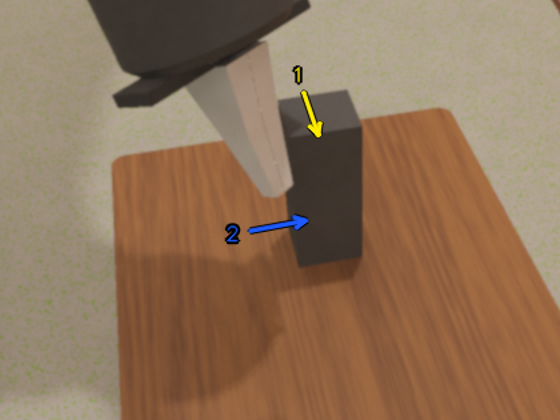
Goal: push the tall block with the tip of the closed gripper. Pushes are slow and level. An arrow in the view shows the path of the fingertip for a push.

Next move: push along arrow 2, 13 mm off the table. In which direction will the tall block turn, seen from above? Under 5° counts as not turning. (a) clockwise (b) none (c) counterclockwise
a
